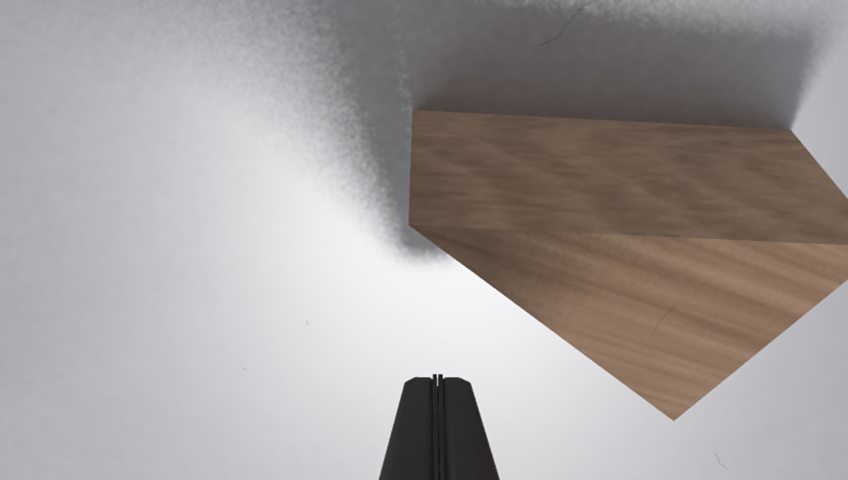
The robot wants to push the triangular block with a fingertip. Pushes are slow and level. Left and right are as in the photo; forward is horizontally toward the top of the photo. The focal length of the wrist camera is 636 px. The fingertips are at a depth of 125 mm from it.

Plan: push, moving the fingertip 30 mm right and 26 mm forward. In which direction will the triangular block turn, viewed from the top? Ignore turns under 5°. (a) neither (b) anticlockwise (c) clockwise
a
